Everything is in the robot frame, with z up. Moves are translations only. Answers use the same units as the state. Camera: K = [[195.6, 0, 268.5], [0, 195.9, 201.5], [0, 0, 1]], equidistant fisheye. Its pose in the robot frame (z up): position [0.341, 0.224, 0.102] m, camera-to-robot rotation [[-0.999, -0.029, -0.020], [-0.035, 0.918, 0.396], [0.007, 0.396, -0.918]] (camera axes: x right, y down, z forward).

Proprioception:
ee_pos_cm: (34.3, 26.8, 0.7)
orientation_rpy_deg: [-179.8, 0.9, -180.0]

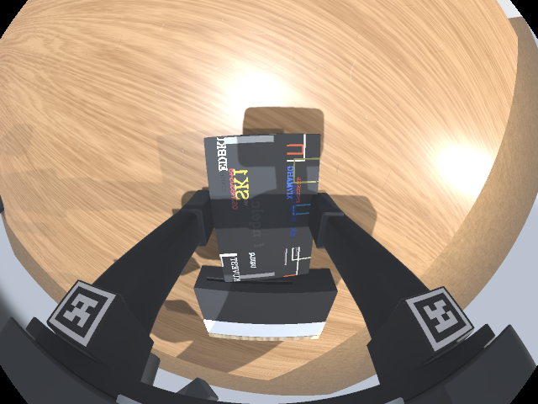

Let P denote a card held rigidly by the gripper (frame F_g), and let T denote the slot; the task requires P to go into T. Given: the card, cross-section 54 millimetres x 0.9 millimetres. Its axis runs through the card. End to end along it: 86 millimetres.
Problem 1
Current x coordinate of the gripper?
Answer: 34.3 cm
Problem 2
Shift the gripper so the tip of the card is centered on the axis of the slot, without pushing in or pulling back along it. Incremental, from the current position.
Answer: (1.2, 0.0, 0.1)
